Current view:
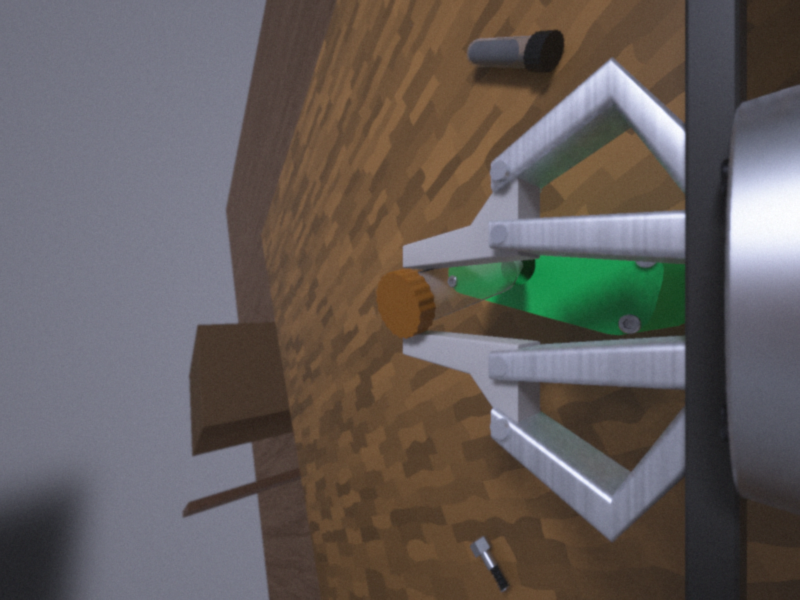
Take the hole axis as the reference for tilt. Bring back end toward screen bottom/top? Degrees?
Toward screen top, 13.8°
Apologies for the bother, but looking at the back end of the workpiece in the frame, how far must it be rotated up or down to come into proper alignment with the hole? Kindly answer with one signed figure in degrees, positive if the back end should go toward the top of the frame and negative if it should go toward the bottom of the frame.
+13.8°
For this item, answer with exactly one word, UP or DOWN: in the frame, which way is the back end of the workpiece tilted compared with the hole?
DOWN
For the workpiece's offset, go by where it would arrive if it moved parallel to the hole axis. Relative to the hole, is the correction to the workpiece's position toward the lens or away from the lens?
Away from the lens
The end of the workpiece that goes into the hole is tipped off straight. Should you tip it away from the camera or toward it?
toward
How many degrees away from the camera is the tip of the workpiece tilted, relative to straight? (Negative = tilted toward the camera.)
4.5°
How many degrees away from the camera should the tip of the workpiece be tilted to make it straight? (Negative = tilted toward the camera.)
-4.5°
